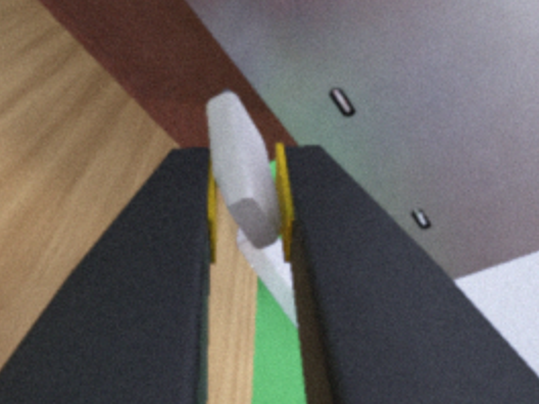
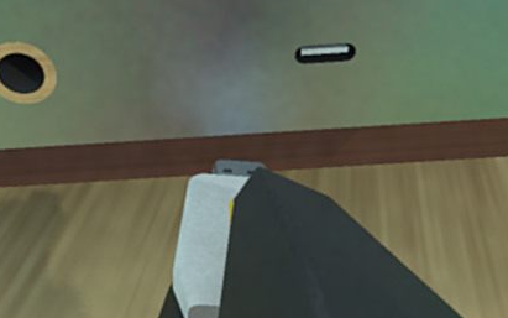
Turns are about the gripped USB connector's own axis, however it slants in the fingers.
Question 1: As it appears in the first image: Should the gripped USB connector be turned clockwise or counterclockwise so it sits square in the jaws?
clockwise
